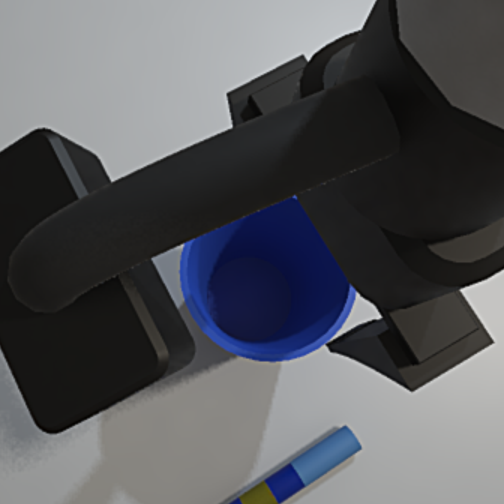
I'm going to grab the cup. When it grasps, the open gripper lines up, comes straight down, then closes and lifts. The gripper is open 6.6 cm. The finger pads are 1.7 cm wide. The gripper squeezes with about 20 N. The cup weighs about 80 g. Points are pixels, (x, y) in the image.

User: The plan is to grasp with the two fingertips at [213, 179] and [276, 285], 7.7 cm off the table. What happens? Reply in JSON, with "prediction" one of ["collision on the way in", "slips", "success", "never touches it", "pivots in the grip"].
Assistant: {"prediction": "success"}
